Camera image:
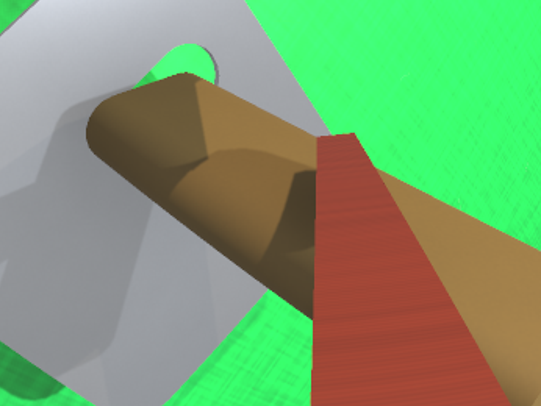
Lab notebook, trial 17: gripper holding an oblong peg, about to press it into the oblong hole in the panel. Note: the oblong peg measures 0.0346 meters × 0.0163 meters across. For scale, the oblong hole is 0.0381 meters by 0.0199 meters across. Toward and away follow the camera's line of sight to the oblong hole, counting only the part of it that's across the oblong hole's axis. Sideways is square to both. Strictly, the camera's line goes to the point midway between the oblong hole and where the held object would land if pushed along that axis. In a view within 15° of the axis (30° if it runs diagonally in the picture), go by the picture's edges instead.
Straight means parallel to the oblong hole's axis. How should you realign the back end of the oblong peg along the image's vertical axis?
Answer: Tilt it up
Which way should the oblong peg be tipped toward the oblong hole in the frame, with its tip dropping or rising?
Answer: dropping
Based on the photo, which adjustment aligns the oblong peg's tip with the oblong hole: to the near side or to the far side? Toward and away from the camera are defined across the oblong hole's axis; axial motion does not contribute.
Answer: far side
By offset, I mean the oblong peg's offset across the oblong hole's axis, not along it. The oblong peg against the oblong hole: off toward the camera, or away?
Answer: toward the camera
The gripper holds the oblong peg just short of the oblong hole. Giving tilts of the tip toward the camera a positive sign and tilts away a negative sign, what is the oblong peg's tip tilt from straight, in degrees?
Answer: +10.1°
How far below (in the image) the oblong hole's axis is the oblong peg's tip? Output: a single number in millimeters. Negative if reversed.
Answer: 3.7
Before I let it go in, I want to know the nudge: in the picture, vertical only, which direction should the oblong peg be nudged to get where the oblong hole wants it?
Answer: Up
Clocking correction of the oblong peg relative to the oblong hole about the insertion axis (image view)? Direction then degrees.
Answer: CCW 29.5 deg
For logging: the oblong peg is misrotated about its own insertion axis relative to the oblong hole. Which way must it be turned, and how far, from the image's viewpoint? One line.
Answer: counterclockwise 29.5 degrees
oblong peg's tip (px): [148, 114]
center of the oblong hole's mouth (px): [163, 105]
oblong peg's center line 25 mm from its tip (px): [213, 156]
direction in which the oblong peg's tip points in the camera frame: [-0.66, -0.32, 0.68]
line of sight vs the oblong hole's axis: 31.5 degrees
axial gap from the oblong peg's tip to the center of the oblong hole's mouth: 9.5 mm
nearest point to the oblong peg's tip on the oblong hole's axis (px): [181, 114]
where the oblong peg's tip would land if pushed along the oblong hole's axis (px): [131, 106]
